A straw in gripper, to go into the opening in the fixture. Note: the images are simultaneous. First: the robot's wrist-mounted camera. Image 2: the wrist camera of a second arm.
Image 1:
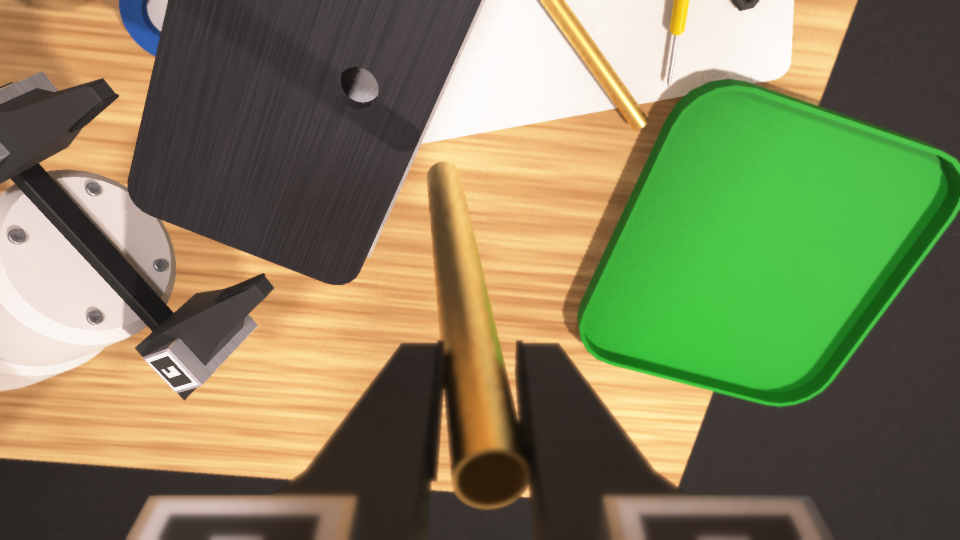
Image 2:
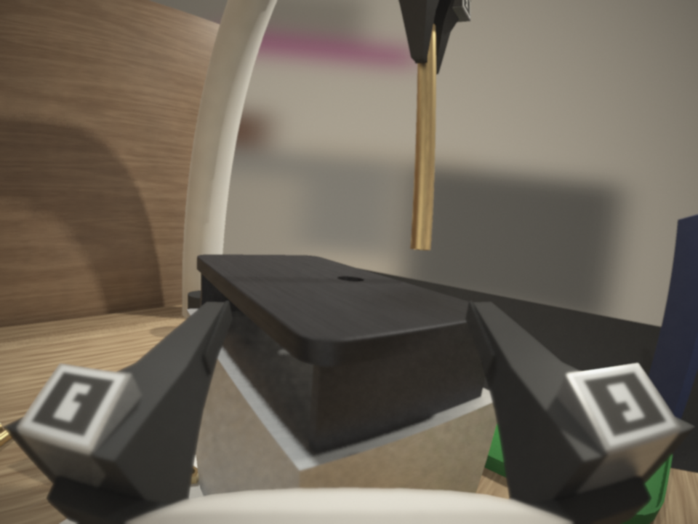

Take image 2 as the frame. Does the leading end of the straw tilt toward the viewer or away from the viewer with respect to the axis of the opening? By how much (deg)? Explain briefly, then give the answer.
Leading end at (420, 249)
50 mm back along its center line: (425, 138)
If it were straight, that would be at (430, 135)
The difference has a component of 3.0 px away from the viewer
At about 0.49 px/mm, that's 3.0 / 0.49 = 6.1 mm
Its tail end leans asin(6.1 / 50) = 7° that way, so its leading end points toward the viewer
Answer: toward, 7°
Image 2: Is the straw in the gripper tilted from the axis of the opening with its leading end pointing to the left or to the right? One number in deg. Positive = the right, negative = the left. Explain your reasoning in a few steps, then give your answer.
Leading end at (420, 249)
50 mm back along its center line: (425, 138)
If it were straight, that would be at (430, 135)
The difference has a component of 3.5 px to the left
At about 2.25 px/mm, that's 3.5 / 2.25 = 1.6 mm
Its tail end leans asin(1.6 / 50) = 2° that way, so its leading end points to the right
Answer: 2
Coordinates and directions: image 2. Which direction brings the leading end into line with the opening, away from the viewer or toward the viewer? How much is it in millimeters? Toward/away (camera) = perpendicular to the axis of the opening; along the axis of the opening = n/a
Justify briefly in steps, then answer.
Image 2: leading end at (420, 249), opening at (350, 278)
Image 1: leading end at (443, 178), opening at (357, 88)
Let g be the gap along the axis, d the offset away from image 2's camera, and s the offset to the right in image 2
s ≈ 28.0 mm
In image 2 it looks 15.2 mm out along the axis: 0.98 g + 0.17 d - 0.02 s = 15.2
In image 1 it looks 7.7 mm out along the axis: 0.31 g - 0.82 d + 0.49 s = 7.7
Solving: g = 13.9 mm, d = 12.6 mm
Answer: toward, 12.6 mm
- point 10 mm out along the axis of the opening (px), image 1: (351, 99)
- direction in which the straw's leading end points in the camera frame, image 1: [-0.10, -0.43, 0.90]
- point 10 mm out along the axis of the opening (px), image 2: (352, 254)
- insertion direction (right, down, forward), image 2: [-0.09, 0.99, 0.13]
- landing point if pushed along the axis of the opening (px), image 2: (417, 280)
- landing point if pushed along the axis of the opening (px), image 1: (446, 159)
